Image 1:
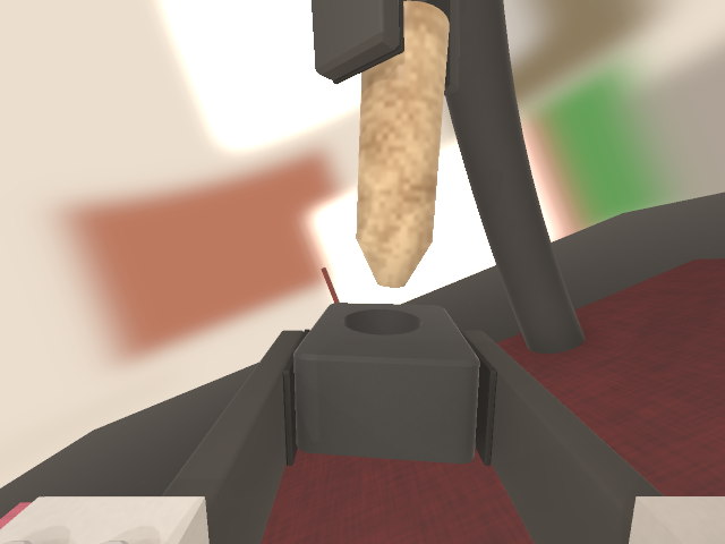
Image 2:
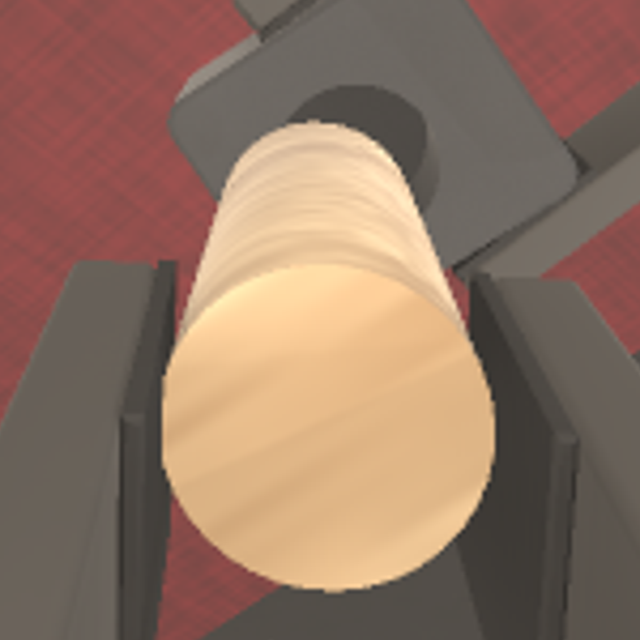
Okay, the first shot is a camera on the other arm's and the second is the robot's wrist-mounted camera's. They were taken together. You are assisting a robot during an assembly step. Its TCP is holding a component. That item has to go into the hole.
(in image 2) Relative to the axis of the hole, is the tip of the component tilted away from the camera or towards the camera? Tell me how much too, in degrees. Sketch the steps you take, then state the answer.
If it were straight, the component would be seen about 16° from end-on
It's seen about 13° from end-on
Its tail end leans 16 - 13 = 3° towards the camera, so its tip points away from the camera
So: 3° away

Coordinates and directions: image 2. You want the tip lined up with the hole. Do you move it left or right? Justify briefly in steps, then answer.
Tip at (315, 190), hole at (356, 165)
Gap along the axis ≈ 9.9 mm
Pushed straight in, it lands at (314, 170)
Its miss has a component of 42.2 px left
Scale that way ≈ 7.1 px/mm
Offset = 42.2 / 7.1 = 5.9 mm
So: right

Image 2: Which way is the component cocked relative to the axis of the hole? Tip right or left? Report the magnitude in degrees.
0°

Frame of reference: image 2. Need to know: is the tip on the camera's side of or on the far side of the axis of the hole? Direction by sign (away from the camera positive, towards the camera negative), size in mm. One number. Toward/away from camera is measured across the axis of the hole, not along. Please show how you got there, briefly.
Image 2: tip at (315, 190), hole at (356, 165)
Image 1: tip at (391, 284), hole at (382, 320)
Let g be the gap along the axis, d the offset away from image 2's camera, and s the offset to the right in image 2
s ≈ -5.9 mm
In image 2 it looks 2.4 mm out along the axis: 0.26 g + 0.96 d + 0.07 s = 2.4
In image 1 it looks 11.1 mm out along the axis: 0.95 g + 0.16 d - 0.27 s = 11.1
Solving: g = 10.0 mm, d = 0.2 mm
So: 0.2
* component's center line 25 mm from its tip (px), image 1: (395, 202)
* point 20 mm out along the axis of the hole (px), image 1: (382, 253)
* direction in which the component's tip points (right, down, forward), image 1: [-0.04, 0.99, 0.16]
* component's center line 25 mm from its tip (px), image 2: (317, 243)
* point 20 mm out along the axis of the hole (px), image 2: (363, 207)
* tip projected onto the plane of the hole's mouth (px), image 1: (390, 315)

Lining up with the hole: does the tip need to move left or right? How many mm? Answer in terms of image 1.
2.6 mm left

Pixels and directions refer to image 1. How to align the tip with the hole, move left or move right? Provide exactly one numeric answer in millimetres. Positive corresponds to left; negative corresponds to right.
2.6
